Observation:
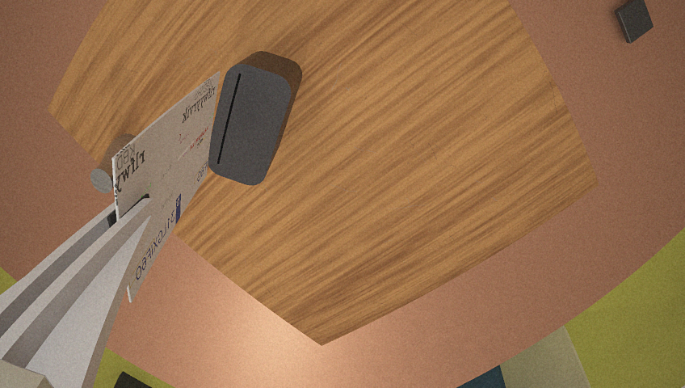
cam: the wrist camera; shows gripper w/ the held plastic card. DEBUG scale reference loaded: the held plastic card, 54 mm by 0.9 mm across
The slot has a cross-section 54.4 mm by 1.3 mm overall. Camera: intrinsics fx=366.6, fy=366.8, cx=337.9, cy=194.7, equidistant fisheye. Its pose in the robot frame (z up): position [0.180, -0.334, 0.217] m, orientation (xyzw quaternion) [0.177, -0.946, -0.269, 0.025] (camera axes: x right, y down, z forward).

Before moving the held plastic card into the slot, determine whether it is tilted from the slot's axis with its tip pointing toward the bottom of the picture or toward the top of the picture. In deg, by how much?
up, 0.7°

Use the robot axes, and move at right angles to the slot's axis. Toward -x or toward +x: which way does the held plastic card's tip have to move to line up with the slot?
-x

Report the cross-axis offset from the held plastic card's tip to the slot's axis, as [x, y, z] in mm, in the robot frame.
[-1.8, 5.7, 0.0]

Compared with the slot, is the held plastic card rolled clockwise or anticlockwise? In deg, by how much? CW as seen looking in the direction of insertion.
anticlockwise, 4.7°

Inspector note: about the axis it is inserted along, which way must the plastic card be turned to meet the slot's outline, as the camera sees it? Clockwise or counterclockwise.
clockwise

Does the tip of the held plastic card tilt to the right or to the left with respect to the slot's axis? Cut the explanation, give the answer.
left

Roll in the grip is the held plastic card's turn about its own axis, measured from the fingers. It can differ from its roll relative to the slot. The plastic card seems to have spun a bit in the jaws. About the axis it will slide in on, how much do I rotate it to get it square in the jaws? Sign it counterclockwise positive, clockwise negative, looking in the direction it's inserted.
15.8°

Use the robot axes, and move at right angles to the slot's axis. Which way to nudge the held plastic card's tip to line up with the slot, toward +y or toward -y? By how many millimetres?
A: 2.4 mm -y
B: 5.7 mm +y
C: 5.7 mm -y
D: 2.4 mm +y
B

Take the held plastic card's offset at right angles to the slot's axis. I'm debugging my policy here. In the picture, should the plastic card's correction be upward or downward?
Downward

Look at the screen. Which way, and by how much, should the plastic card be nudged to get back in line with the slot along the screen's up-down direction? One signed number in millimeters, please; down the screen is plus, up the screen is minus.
+6.0 mm

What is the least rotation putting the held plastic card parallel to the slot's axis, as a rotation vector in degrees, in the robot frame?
[0, 2, 0]
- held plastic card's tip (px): (211, 126)
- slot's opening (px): (227, 121)
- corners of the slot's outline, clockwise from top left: (238, 74), (240, 75), (219, 162), (217, 162)
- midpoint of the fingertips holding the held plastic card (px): (144, 208)
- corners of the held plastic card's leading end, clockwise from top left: (218, 74), (219, 74), (207, 172), (205, 172)
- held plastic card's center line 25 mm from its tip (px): (192, 148)
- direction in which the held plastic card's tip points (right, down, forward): [0.02, -0.53, 0.85]
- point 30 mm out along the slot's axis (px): (207, 143)
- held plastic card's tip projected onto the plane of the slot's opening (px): (227, 110)
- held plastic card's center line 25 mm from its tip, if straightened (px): (190, 148)
